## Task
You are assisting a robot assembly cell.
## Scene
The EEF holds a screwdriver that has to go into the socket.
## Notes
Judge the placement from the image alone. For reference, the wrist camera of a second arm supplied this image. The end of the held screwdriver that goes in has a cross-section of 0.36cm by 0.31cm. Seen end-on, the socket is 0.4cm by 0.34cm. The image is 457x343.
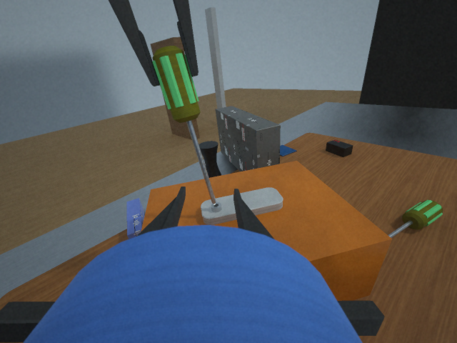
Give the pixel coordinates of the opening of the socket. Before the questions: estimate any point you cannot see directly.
(216, 205)
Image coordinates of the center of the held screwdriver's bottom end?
(214, 202)
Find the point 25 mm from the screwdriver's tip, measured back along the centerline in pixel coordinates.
(205, 175)
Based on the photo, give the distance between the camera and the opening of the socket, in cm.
16.7 cm
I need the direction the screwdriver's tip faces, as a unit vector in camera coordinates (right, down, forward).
[0.24, 0.89, 0.38]
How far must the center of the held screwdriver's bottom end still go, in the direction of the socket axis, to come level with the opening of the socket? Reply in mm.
2.6 mm
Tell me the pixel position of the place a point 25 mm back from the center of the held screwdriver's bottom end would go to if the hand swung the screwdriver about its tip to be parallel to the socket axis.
(209, 176)
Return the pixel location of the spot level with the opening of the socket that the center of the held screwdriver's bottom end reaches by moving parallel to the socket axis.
(214, 205)
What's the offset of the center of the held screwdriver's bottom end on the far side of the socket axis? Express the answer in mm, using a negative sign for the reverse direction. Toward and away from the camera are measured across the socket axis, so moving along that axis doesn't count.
0.0
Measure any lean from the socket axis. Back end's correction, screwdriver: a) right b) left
a
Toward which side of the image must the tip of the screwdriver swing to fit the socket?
Left
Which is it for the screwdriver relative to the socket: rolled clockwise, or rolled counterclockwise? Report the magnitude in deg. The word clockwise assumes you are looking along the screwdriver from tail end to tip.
Can't tell exactly from this view: probably between 77° clockwise and 8° counterclockwise. I'd look again from closer, or from another side.
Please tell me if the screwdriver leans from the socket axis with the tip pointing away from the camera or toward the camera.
Toward
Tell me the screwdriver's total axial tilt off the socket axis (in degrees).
10
